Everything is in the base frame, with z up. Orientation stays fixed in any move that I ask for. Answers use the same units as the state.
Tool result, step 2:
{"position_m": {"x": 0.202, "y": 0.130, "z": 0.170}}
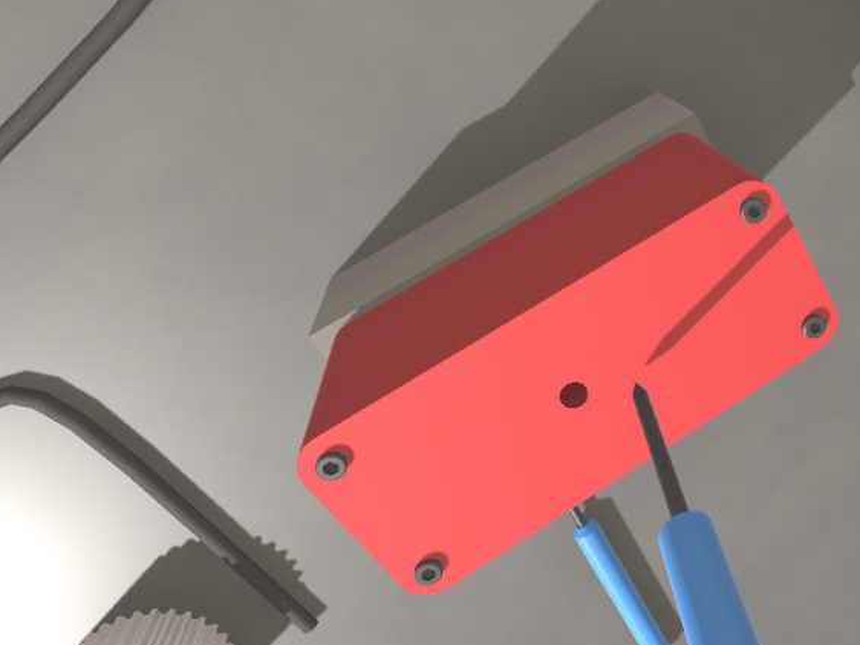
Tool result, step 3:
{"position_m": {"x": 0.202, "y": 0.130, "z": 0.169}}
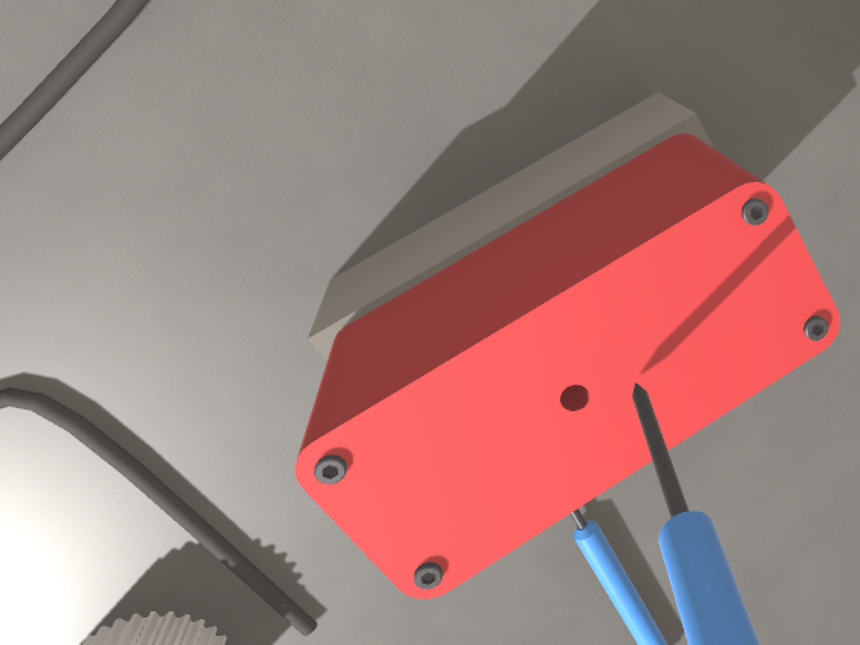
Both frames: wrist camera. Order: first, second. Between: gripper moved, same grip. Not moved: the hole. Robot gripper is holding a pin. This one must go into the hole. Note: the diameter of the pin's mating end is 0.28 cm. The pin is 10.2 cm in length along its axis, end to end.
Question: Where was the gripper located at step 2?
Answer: {"x": 0.202, "y": 0.130, "z": 0.170}
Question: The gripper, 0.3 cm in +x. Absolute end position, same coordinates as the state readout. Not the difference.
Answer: {"x": 0.205, "y": 0.130, "z": 0.169}
